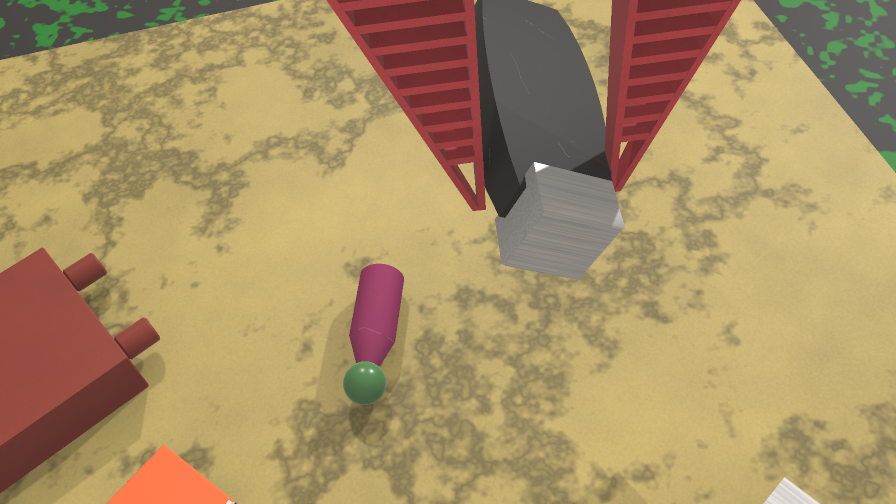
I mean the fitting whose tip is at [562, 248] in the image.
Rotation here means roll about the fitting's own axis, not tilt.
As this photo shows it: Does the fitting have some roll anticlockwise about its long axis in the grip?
no
